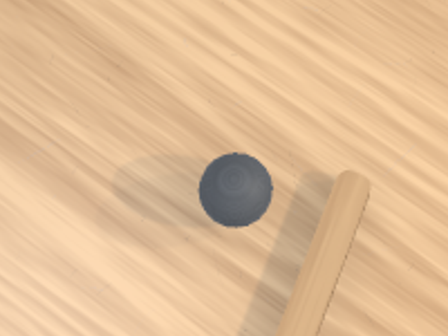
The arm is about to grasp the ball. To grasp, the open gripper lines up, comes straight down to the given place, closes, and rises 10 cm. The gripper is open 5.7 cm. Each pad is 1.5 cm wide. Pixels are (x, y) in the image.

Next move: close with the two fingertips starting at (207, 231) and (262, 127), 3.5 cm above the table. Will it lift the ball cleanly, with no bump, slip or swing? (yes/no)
no
